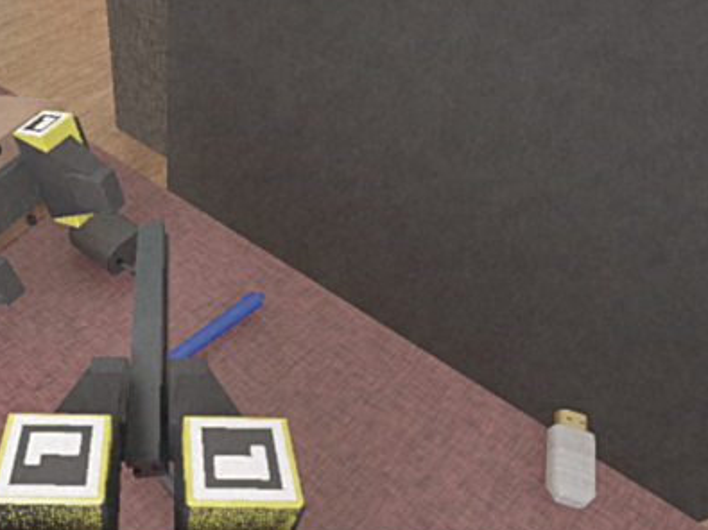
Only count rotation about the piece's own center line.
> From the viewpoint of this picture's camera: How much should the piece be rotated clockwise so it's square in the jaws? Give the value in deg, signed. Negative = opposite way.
18
